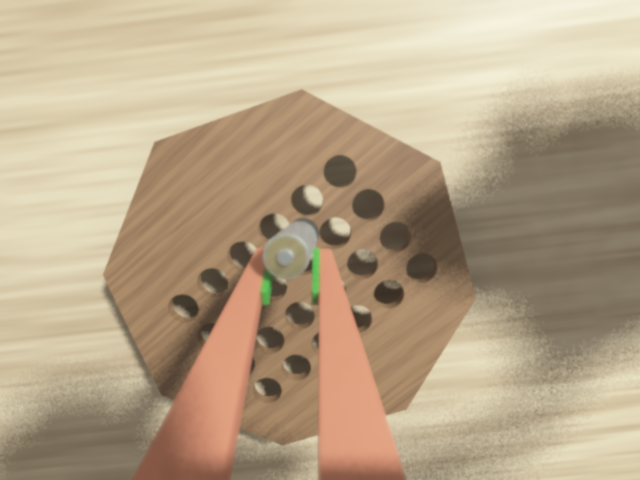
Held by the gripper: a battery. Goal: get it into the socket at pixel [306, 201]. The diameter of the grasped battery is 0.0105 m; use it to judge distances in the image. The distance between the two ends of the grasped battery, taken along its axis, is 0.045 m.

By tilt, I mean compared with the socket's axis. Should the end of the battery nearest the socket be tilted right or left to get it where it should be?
left
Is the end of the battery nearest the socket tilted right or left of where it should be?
right
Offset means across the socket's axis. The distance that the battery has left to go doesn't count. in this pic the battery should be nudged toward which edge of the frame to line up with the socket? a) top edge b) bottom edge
a
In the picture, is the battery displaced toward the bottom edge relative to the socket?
Yes
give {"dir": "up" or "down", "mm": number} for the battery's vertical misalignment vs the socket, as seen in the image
{"dir": "down", "mm": 10.0}
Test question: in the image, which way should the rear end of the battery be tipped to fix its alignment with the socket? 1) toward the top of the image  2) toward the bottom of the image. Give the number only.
2
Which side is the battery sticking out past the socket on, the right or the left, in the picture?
left
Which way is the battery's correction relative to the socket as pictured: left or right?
Right
